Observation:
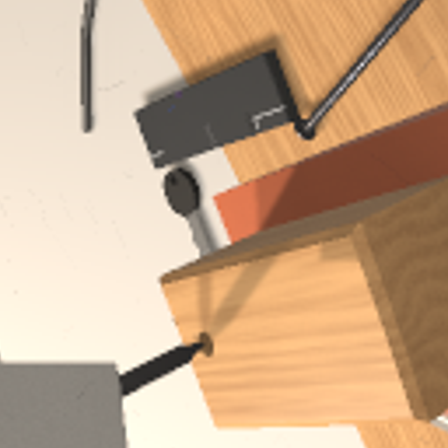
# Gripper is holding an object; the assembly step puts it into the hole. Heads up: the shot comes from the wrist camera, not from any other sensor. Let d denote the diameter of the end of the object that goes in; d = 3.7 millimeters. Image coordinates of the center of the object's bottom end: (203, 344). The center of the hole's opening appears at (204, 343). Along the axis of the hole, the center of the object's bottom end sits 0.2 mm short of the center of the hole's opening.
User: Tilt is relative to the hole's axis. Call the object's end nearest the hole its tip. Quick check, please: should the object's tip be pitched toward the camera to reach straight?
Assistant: Yes
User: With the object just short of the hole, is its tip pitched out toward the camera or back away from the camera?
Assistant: Back away from the camera
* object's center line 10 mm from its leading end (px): (166, 363)
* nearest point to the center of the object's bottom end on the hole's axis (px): (203, 343)
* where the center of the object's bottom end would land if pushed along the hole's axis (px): (204, 343)
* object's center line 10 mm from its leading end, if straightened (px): (162, 364)
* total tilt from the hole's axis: 7°
